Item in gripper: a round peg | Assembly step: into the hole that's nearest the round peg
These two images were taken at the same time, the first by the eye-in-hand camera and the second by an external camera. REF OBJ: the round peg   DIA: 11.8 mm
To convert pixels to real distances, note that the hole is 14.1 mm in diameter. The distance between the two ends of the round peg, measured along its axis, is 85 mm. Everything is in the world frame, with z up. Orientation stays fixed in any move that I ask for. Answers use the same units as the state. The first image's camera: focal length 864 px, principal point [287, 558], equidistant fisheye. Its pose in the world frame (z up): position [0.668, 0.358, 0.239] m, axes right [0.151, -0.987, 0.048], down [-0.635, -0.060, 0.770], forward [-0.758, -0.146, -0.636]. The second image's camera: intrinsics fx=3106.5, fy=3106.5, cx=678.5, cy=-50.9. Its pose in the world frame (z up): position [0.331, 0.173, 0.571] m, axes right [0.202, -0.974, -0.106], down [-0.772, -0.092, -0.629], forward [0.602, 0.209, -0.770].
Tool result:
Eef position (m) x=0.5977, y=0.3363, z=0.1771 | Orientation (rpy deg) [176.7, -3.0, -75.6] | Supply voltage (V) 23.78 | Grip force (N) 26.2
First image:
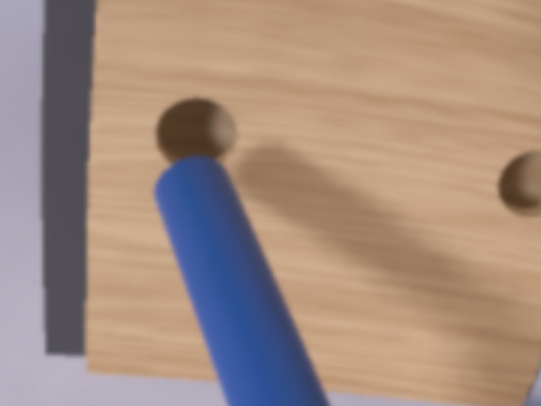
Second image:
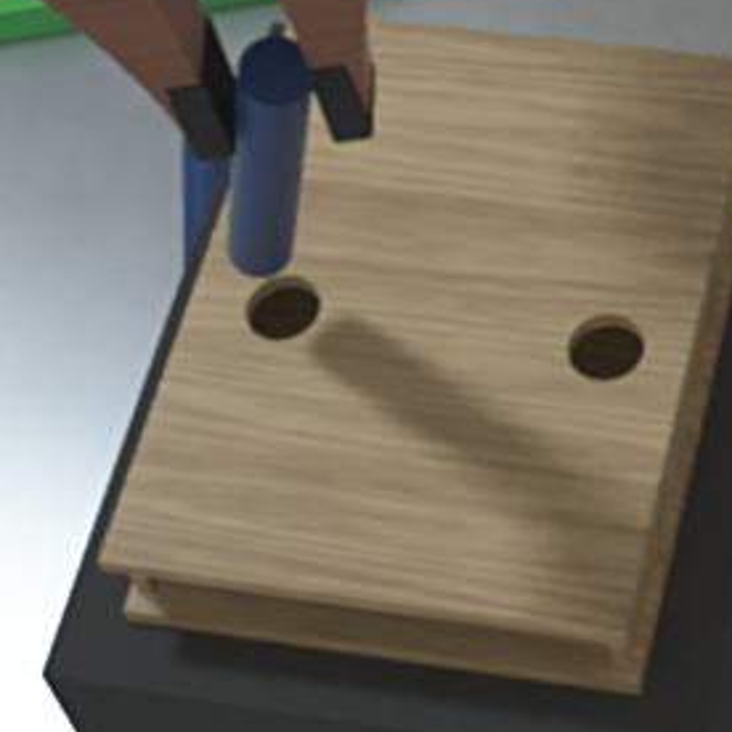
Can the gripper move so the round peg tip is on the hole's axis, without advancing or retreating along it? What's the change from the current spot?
x=0.0002, y=0.0002, z=0.0000
